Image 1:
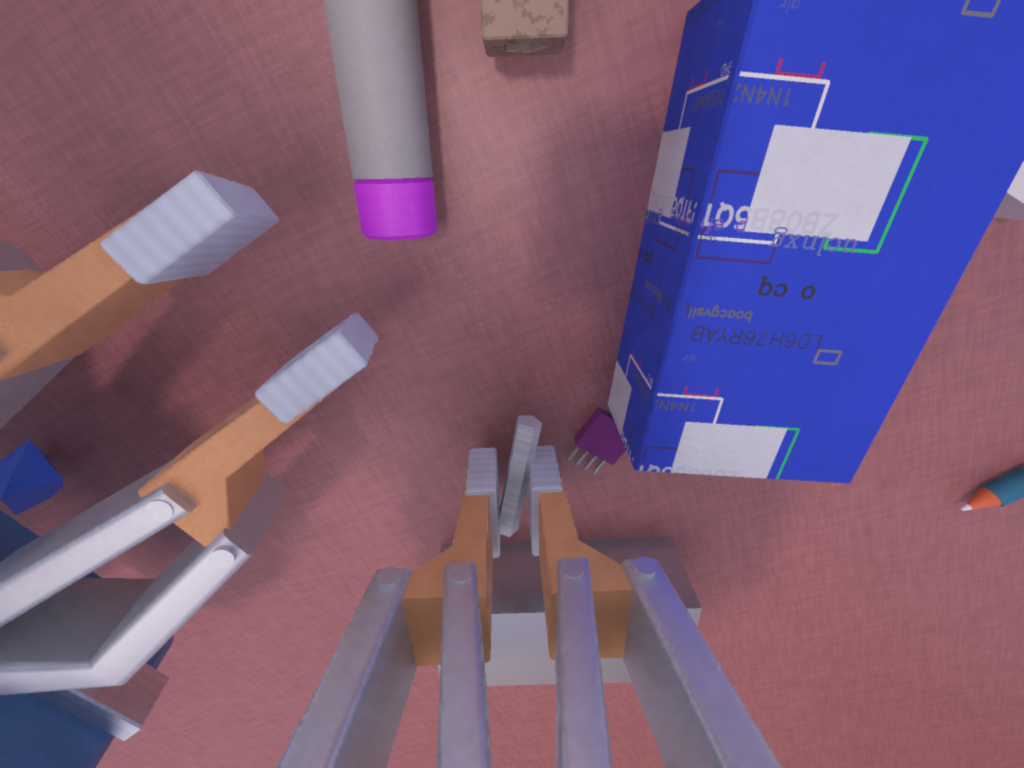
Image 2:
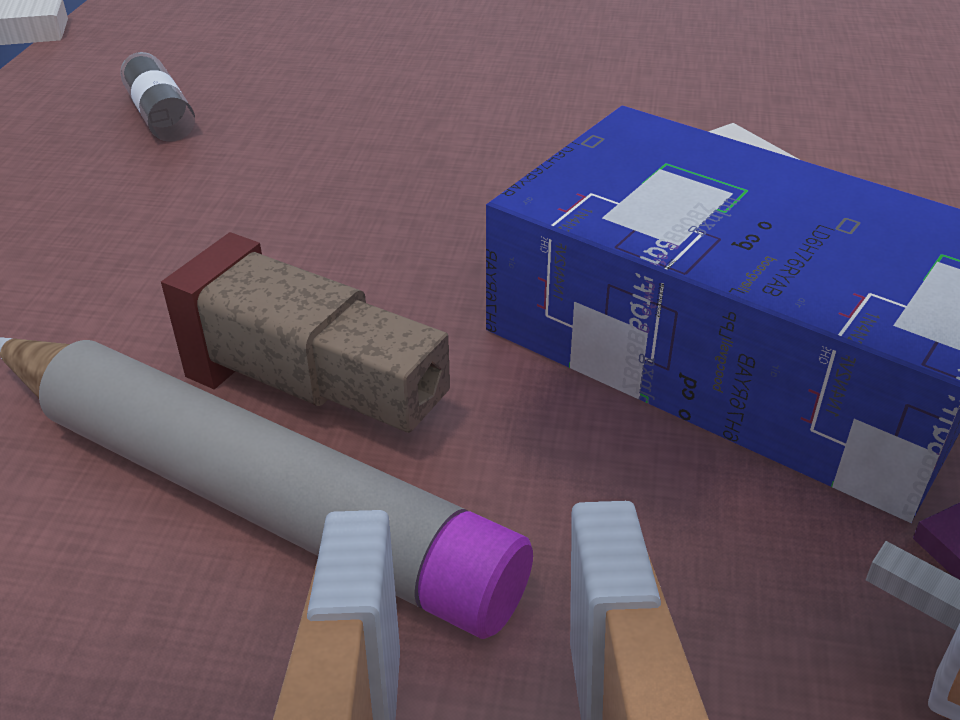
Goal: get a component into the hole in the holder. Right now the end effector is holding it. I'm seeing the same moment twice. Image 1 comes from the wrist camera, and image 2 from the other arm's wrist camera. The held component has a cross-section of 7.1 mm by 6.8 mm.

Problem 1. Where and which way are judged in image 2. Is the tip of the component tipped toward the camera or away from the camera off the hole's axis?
away
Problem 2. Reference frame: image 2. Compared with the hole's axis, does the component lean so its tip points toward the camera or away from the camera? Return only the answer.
away
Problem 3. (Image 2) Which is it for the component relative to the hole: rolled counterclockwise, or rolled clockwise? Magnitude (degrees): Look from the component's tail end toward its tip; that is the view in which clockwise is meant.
clockwise, 1°
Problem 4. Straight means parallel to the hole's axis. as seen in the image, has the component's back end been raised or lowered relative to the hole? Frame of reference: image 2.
it's been lowered.
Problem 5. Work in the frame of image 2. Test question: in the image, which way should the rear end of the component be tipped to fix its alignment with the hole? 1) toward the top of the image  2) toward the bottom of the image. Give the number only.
1
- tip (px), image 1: [529, 421]
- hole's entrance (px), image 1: [524, 47]
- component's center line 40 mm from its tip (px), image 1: [506, 527]
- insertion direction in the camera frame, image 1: [-0.03, -0.89, -0.45]
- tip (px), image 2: [877, 559]
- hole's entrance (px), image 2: [429, 383]
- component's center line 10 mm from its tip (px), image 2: [938, 593]
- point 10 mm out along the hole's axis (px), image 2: [474, 401]
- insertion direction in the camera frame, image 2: [-0.86, -0.32, 0.39]
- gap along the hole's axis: 0.0842 m
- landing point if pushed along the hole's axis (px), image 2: [429, 383]
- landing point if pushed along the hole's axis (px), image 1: [523, 47]
